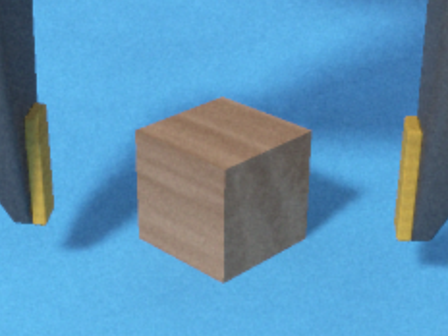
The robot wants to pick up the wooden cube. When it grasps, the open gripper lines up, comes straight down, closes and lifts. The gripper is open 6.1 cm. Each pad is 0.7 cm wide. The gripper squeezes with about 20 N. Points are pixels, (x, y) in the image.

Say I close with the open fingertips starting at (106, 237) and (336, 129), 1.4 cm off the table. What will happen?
It's held firmly, and lifts cleanly.
